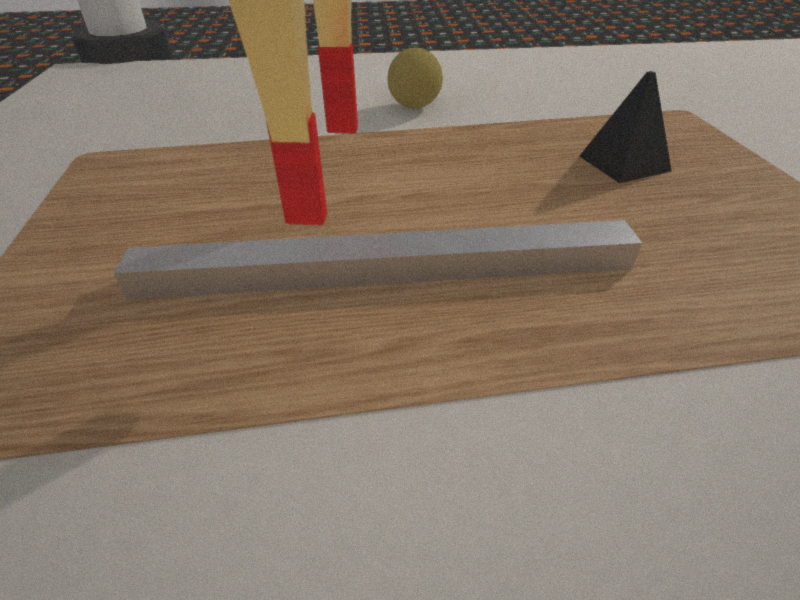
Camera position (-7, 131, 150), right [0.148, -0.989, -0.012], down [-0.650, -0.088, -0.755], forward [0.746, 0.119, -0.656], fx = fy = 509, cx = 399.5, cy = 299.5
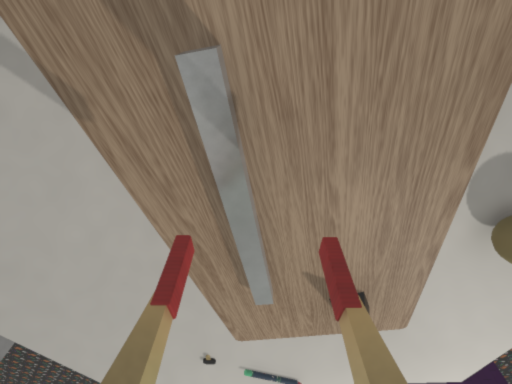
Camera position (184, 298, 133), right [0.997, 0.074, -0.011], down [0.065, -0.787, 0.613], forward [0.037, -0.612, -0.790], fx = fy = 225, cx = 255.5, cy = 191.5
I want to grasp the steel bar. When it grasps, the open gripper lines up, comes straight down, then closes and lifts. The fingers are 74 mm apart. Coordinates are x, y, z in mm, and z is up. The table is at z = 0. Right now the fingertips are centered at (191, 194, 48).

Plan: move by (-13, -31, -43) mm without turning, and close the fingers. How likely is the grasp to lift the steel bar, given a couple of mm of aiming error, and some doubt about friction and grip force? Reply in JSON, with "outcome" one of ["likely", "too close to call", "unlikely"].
{"outcome": "likely"}
